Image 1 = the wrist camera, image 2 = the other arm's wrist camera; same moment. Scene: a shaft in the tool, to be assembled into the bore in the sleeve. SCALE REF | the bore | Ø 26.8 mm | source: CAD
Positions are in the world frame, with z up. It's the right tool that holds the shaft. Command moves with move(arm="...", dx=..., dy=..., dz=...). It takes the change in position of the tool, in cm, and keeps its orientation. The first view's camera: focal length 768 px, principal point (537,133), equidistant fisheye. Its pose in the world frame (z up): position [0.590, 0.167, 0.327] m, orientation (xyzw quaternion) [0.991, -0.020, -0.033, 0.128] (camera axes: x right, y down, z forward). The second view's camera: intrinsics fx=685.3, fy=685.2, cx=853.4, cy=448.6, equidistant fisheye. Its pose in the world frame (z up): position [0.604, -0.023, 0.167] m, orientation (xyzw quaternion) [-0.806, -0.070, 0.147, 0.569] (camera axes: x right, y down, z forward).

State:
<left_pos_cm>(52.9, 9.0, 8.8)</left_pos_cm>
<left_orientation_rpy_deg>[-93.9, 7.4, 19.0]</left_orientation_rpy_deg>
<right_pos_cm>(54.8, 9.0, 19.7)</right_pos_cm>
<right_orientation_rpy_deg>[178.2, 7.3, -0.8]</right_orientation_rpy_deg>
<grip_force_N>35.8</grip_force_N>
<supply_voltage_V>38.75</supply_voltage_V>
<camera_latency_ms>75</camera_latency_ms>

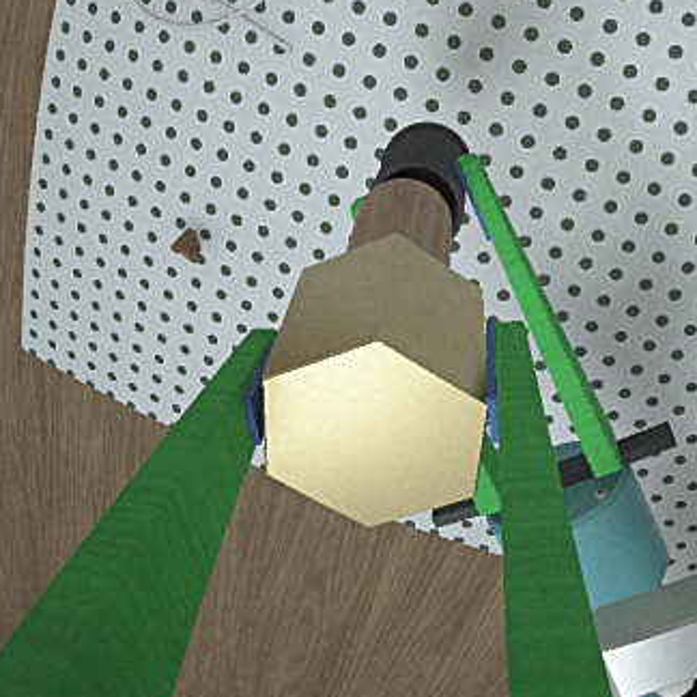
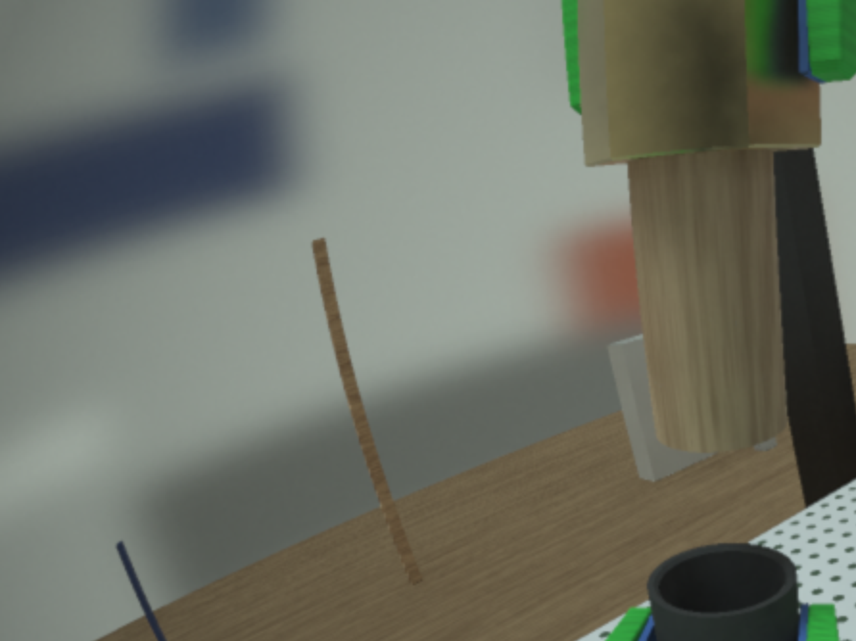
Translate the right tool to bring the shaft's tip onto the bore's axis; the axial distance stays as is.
move(arm="right", dx=0.0, dy=-0.6, dz=0.0)
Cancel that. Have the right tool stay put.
move(arm="right", dx=0.0, dy=0.0, dz=0.0)
